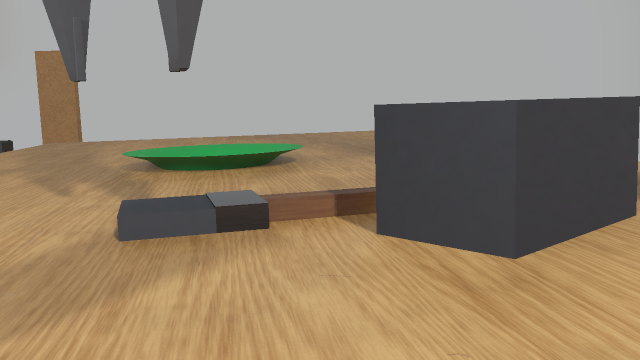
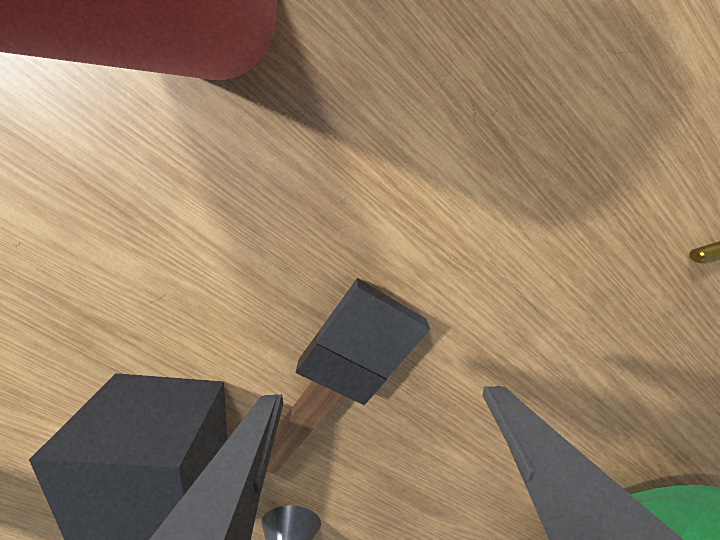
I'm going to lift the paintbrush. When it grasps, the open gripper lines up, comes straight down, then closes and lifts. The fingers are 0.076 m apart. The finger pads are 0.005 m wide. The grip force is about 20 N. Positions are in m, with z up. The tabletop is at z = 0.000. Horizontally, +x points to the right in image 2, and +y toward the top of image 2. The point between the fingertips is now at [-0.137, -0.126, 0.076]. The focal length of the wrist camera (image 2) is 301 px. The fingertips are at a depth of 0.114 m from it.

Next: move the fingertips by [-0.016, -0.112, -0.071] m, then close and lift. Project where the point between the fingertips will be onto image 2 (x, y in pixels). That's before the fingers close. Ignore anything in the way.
[347, 435]

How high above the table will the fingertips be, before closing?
0.006 m

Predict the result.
A finger hits the paintbrush on the way in.

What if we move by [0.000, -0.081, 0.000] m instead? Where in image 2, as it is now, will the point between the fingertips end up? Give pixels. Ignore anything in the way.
[378, 520]

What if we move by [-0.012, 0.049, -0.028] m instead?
[348, 248]
